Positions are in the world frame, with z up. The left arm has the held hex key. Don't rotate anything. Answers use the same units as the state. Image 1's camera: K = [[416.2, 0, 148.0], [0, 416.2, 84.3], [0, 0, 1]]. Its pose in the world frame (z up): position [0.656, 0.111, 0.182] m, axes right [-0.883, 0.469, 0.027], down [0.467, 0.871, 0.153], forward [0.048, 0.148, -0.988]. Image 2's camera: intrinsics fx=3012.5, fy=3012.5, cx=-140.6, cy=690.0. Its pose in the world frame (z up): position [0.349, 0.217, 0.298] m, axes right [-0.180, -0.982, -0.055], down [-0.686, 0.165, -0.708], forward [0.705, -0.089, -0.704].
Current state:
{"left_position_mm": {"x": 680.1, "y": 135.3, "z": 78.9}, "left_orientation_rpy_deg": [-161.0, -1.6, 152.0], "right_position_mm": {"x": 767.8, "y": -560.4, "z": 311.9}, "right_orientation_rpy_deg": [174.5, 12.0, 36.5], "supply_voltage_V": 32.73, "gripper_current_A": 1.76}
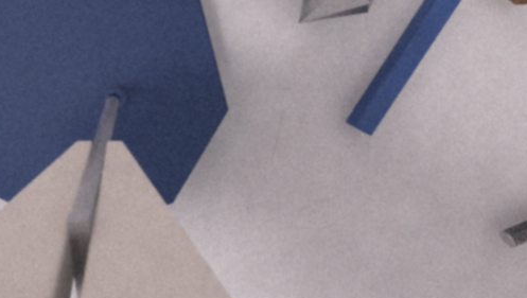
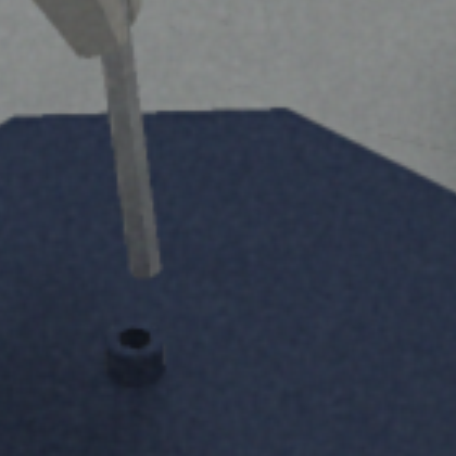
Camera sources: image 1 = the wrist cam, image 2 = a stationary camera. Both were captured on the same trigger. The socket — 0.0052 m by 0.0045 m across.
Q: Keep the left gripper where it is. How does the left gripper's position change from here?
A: {"x": 0.0, "y": 0.0, "z": 0.0}
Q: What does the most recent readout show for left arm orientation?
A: [-161.0, -1.6, 152.0]
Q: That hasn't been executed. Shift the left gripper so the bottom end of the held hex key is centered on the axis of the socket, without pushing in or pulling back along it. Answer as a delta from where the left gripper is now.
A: {"x": 0.7, "y": 1.3, "z": 0.0}
